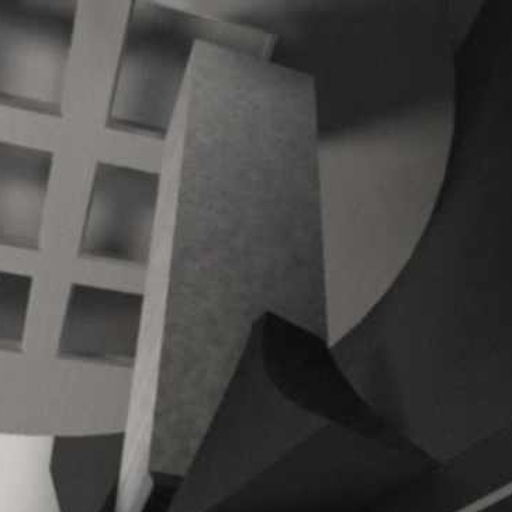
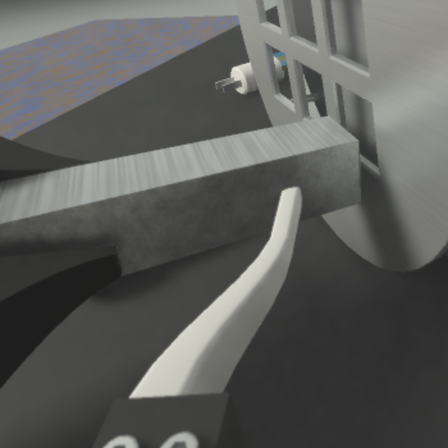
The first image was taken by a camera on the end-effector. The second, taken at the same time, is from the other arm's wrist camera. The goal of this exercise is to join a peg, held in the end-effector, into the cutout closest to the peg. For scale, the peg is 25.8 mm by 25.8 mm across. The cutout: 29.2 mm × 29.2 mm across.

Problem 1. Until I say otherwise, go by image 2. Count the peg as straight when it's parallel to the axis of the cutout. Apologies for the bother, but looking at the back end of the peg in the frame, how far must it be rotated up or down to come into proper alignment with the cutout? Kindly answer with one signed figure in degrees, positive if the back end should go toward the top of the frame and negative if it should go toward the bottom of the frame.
-6°
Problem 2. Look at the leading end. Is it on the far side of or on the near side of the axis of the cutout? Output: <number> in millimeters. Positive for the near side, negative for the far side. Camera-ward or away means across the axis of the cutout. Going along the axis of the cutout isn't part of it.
-6
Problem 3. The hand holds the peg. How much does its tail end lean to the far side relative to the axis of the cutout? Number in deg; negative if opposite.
0
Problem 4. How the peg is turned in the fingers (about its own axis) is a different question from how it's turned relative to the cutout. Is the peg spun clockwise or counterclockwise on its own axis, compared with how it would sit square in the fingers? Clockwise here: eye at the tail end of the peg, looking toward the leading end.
Counterclockwise
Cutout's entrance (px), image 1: (188, 82)
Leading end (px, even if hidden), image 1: (236, 106)
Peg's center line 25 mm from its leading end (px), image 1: (233, 178)
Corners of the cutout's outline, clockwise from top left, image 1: (136, 1), (272, 37), (232, 151), (109, 124)
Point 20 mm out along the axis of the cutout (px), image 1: (191, 135)
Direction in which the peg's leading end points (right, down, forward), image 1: [0.02, -0.78, 0.62]
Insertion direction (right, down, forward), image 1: [-0.08, -0.76, 0.64]
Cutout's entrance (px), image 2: (354, 128)
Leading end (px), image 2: (346, 157)
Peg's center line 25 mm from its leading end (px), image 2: (283, 173)
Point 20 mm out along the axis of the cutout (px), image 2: (306, 145)
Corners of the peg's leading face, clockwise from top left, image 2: (333, 119), (359, 141), (360, 198), (335, 171)
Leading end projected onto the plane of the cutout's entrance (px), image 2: (357, 153)
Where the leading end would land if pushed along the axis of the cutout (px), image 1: (235, 94)
